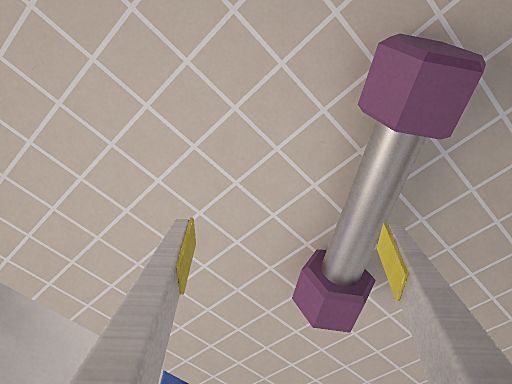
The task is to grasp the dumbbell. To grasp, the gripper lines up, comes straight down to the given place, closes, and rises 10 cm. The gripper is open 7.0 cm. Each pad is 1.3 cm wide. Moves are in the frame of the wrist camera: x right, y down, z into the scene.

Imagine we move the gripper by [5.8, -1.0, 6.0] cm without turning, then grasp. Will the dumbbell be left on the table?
No.

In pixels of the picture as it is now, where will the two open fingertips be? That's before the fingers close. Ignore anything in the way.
[320, 200] and [449, 203]

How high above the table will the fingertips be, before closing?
1.7 cm
